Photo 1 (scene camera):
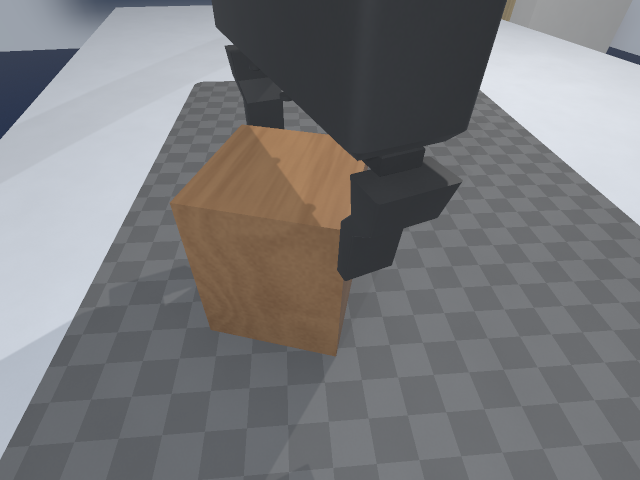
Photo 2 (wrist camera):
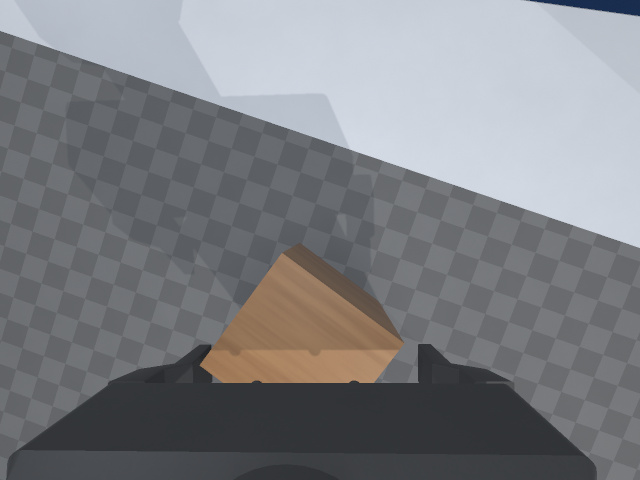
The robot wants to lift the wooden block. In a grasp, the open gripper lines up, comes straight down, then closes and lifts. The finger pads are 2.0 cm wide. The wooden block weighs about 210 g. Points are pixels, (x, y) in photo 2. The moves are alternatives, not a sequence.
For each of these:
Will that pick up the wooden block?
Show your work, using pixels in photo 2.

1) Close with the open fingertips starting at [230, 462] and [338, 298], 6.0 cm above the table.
Way in: a finger hits the wooden block at [362, 311].
Answer: No

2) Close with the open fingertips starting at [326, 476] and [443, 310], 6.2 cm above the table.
Way in: clear.
Between the pads: nothing. They close 0.3 cm to the side of it.
Answer: No

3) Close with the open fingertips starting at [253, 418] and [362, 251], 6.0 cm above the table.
Way in: clear.
The fingers overlap it by 1.9 cm from their tips.
Width at the pads: 6.5 cm
Once gripped, the pads press on it head-on.
Weight: about 210 g
Center of mass: [307, 326], 0.2 cm horizontally from the middle of where it's gripped
The pads can hold that.
Answer: Yes

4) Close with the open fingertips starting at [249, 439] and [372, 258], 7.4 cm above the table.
Way in: clear.
The fingers overlap it by 0.5 cm from their tips.
Width at the pads: 6.4 cm
Once gripped, the pads press on it head-on.
Weight: about 210 g
Center of mass: [307, 326], 0.3 cm horizontally from the middle of where it's gripped
The pads can hold that.
Answer: Yes

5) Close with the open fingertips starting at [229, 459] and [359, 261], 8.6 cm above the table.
Way in: clear.
Between the pads: nothing. They close 0.8 cm short of it.
Answer: No

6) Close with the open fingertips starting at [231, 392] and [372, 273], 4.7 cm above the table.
Way in: clear.
The fingers overlap it by 3.2 cm from their tips.
Width at the pads: 6.9 cm
Once gripped, the pads press on it about 10° from head-on.
Weight: about 210 g
Center of mass: [307, 326], 0.2 cm horizontally from the middle of where it's gripped
The pads can hold that.
Answer: Yes

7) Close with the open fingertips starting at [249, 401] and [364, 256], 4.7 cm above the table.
Way in: clear.
The fingers overlap it by 3.2 cm from their tips.
Width at the pads: 6.4 cm
Once gripped, the pads press on it head-on.
Weight: about 210 g
Center of mass: [307, 326], 0.2 cm horizontally from the middle of where it's gripped
The pads can hold that.
Answer: Yes

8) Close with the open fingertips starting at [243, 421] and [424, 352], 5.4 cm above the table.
Way in: clear.
The fingers overlap it by 2.5 cm from their tips.
They meet a corner or a slope.
That's too steep for friction to hold.
Answer: No
